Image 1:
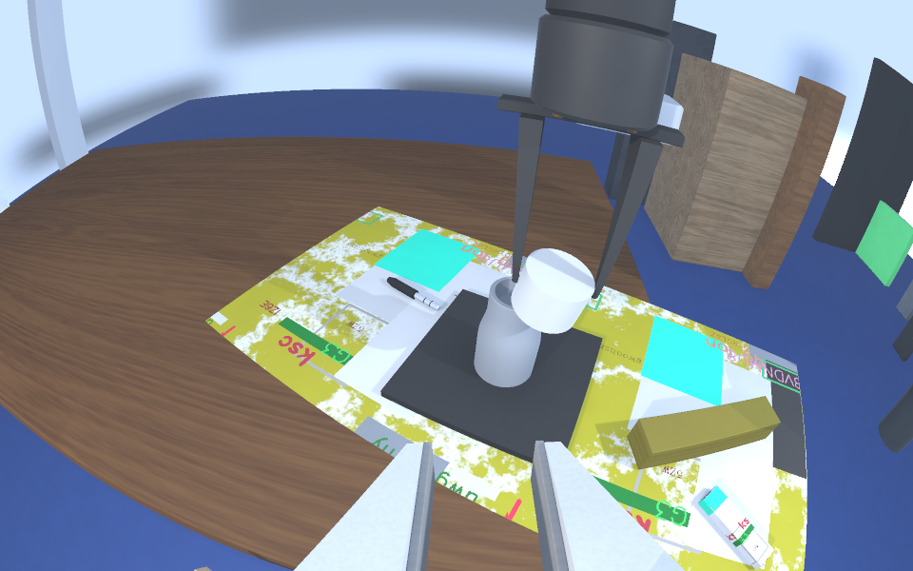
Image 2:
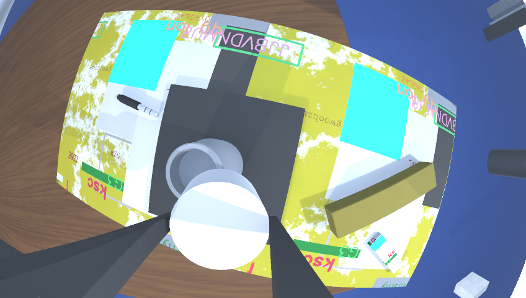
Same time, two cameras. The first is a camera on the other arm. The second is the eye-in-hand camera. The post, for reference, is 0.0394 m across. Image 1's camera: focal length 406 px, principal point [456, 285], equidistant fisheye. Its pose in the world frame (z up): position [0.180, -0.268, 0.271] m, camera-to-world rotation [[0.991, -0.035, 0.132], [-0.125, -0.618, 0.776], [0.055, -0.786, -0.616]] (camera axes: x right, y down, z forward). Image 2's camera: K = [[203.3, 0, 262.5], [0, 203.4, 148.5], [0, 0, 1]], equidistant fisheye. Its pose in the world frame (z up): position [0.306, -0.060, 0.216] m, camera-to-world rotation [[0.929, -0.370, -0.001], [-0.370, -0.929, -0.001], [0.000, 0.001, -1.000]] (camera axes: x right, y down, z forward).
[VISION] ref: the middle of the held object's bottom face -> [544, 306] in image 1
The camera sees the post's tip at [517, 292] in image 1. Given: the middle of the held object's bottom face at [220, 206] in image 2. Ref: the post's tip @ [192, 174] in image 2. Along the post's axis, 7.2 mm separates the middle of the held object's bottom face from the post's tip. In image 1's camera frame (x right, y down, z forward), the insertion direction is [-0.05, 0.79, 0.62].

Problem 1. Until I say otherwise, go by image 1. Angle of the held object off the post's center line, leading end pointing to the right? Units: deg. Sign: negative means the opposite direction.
-10
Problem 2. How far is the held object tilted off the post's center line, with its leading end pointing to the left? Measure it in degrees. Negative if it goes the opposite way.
10
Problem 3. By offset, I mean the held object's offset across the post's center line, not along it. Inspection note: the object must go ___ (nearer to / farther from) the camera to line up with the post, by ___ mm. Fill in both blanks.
Farther from, 17 mm
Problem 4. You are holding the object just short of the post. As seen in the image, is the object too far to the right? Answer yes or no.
Yes
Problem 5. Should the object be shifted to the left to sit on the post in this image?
Yes
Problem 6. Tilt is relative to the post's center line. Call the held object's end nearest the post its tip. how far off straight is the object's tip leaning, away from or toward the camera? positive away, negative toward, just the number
+5°
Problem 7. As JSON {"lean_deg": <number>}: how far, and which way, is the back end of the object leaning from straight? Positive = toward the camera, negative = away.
{"lean_deg": 5}
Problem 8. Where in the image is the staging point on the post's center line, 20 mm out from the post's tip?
[522, 269]
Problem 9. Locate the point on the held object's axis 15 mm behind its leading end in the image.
[552, 290]
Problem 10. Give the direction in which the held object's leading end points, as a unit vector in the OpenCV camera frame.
[-0.21, 0.68, 0.70]
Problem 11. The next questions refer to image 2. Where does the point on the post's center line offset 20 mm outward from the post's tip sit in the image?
[180, 178]
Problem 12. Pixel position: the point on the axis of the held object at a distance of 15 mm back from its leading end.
[220, 217]
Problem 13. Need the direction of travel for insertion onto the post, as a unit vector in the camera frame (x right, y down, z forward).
[0.00, 0.00, 1.00]
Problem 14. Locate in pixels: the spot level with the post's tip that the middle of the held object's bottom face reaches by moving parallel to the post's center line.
[222, 203]
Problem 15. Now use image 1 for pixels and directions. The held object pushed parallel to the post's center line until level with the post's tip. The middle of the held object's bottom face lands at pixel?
[541, 314]
